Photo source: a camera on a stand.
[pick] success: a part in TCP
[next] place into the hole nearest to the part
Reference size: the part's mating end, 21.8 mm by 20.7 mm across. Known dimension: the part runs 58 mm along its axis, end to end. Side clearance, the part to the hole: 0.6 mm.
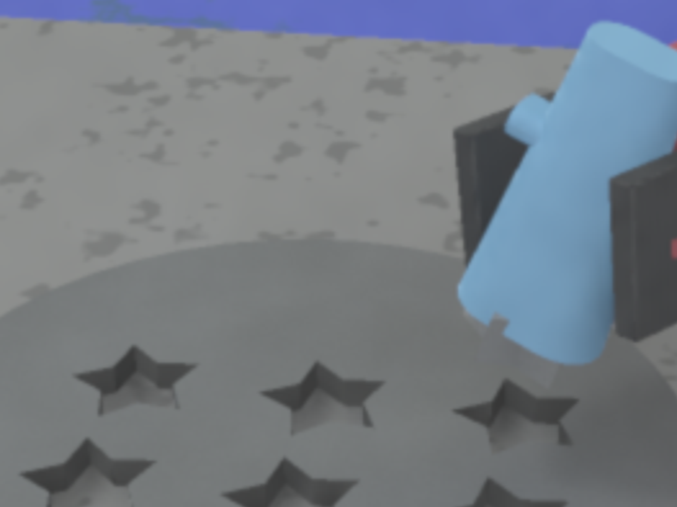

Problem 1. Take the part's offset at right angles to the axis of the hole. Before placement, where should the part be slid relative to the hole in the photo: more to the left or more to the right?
It should be slid more to the right.
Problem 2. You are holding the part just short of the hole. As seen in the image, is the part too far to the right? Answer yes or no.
No
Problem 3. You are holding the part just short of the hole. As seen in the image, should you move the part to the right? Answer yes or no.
Yes
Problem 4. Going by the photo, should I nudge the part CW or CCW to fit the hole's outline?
Nudge it 21° CCW.
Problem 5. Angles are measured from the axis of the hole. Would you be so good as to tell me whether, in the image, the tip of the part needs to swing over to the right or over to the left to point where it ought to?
It needs to swing 16° over to the right.
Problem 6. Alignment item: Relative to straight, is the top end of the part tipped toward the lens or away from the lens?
The top end is tipped 2° toward the lens.
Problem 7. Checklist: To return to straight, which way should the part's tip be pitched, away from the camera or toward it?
The tip should be pitched 2° toward the camera.
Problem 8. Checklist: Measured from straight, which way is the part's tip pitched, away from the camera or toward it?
The tip is pitched 2° away from the camera.
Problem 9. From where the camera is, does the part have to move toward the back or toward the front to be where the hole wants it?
back
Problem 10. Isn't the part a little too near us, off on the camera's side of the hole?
Yes
